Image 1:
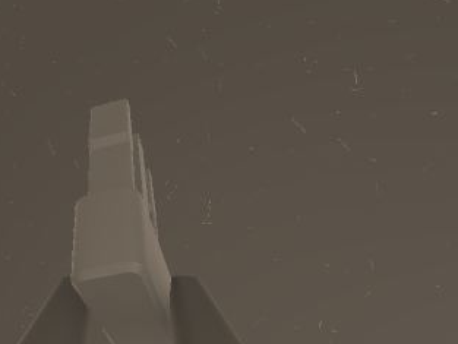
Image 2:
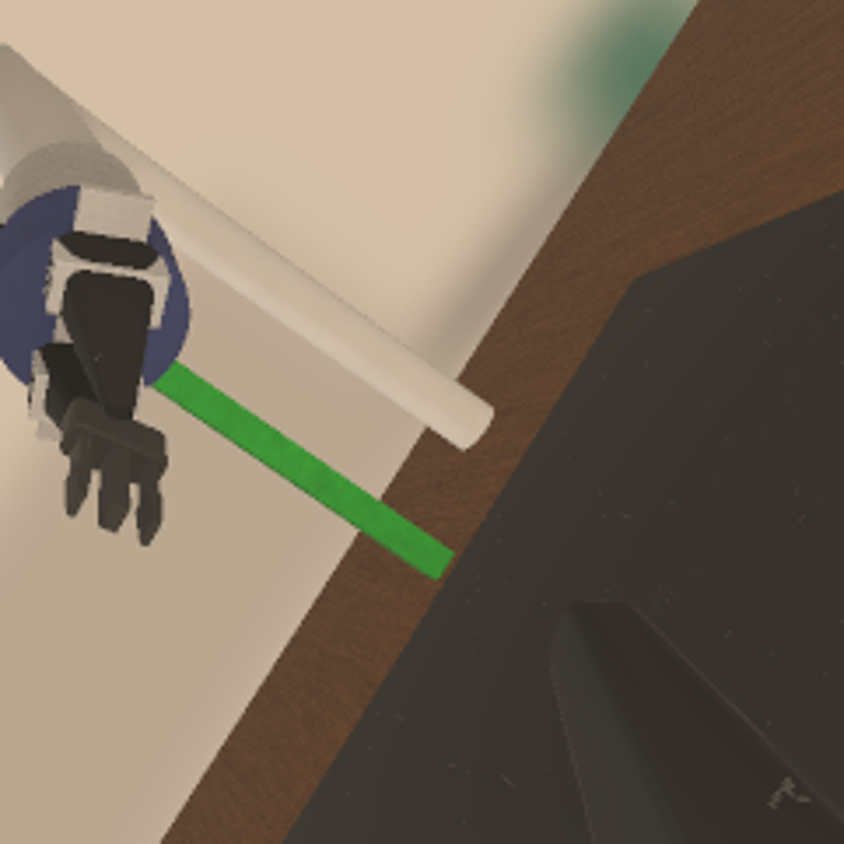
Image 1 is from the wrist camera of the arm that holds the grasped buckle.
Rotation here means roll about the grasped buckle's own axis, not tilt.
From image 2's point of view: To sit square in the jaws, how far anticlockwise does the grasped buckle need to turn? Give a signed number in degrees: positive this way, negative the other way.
+15

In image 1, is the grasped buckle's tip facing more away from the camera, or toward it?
Away

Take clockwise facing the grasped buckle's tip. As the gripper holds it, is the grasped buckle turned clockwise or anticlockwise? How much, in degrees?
15° clockwise

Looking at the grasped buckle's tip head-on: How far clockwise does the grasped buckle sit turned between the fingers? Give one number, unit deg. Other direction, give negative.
+15
